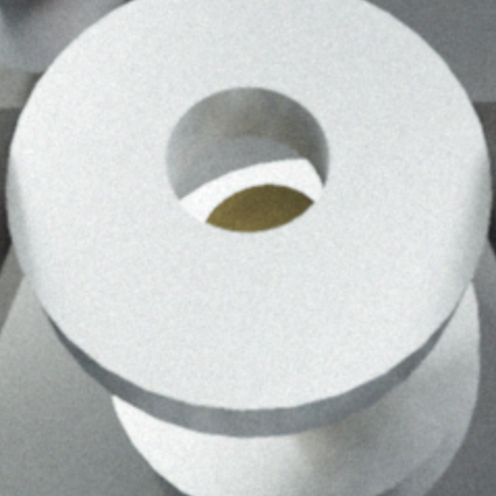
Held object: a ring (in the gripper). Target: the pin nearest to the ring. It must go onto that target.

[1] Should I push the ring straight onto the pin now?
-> No. Swing the ring's rear end 8° left and 10° away from the camera, pivoting on its leading end. Then push it straight on.

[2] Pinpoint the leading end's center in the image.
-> (248, 202)

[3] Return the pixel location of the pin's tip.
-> (261, 235)

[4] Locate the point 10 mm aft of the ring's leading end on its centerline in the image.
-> (247, 160)

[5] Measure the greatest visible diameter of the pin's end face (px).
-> 120 px

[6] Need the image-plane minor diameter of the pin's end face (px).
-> 103 px

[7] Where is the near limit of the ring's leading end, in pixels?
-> (313, 430)

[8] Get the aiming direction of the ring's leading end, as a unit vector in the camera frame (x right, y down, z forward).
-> [0.02, 0.62, 0.78]

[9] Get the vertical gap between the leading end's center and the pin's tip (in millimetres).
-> 7.4 mm

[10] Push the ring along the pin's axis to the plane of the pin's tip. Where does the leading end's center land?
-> (259, 236)

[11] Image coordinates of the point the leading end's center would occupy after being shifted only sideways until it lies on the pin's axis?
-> (250, 201)

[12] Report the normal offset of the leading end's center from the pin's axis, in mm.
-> 0.3 mm
